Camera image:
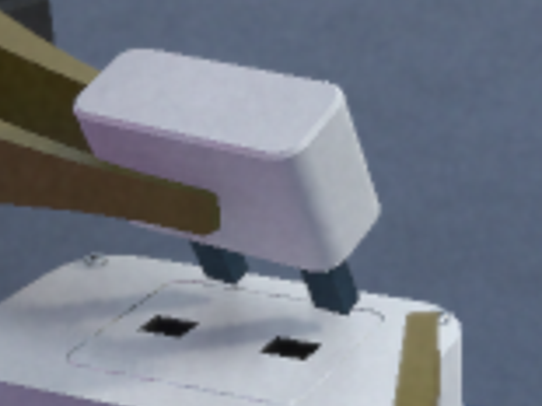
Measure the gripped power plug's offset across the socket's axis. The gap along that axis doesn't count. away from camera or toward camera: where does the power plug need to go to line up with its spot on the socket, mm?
toward camera, 9.2 mm
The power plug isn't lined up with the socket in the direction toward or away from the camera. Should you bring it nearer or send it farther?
Nearer
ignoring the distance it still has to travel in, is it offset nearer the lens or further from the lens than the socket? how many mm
further from the lens, 9.2 mm
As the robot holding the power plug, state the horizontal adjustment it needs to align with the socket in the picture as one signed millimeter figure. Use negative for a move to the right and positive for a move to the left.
+9.0 mm
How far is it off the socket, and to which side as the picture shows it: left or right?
9.0 mm to the right
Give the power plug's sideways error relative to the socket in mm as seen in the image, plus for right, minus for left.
+9.0 mm
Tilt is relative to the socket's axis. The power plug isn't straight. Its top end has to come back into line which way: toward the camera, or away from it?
away
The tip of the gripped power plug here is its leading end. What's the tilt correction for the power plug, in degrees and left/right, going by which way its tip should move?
13° left
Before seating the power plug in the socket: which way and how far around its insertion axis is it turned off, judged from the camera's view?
clockwise 8°
